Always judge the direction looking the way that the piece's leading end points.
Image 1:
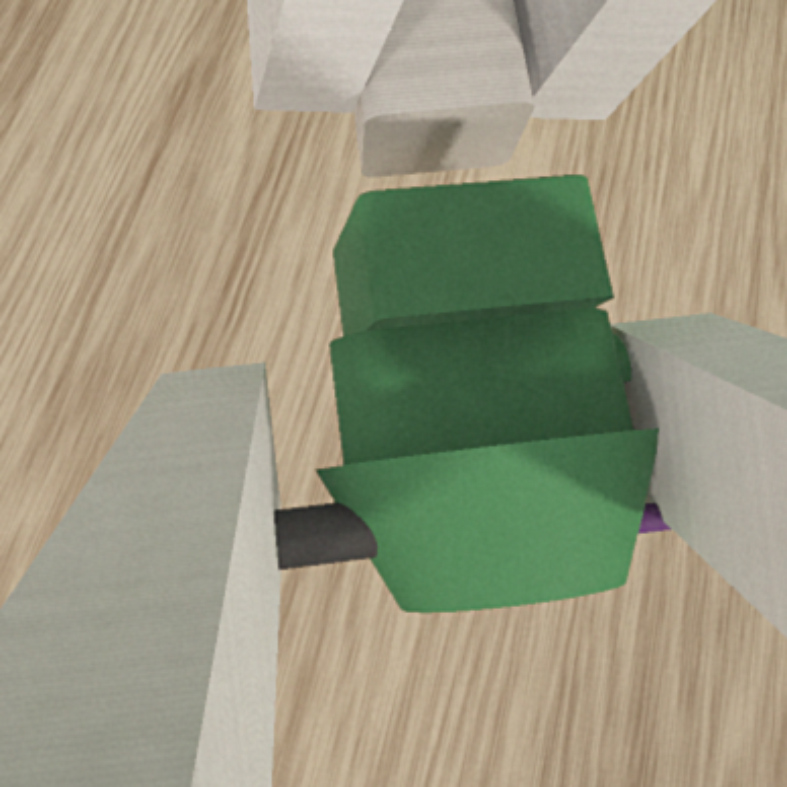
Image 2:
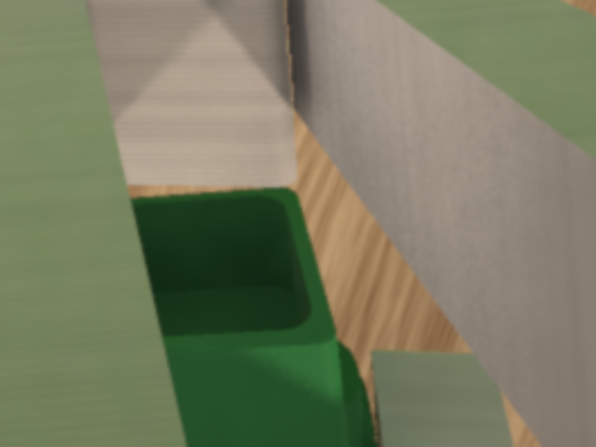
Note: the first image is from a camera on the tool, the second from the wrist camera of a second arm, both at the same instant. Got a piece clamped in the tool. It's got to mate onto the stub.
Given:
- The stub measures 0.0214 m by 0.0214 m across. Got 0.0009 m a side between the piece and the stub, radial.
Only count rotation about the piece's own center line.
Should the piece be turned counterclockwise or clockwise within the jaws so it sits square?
counterclockwise
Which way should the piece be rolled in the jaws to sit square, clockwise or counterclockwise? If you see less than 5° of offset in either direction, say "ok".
counterclockwise
